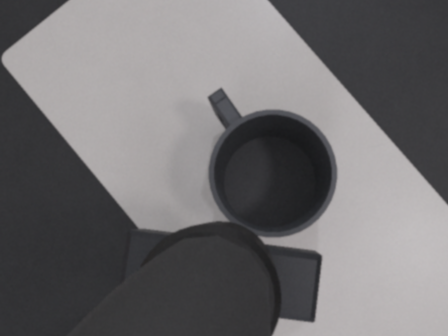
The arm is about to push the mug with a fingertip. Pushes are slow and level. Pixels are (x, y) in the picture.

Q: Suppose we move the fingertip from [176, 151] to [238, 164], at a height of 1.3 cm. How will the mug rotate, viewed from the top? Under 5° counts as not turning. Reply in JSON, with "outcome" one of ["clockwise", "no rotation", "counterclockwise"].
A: {"outcome": "no rotation"}
